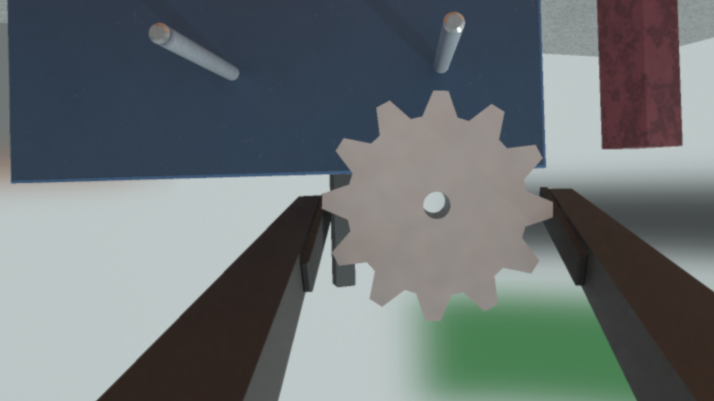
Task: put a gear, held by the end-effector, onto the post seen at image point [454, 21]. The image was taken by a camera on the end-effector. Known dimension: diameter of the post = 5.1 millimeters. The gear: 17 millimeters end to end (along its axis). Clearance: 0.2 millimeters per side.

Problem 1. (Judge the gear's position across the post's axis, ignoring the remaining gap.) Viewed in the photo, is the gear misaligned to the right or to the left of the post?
Left
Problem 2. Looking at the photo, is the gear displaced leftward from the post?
Yes
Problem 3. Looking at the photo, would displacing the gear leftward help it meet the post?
No
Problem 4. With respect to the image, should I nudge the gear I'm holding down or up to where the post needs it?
up
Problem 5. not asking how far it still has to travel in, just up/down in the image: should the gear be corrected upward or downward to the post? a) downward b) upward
b
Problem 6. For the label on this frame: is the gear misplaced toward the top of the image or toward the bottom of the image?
Bottom
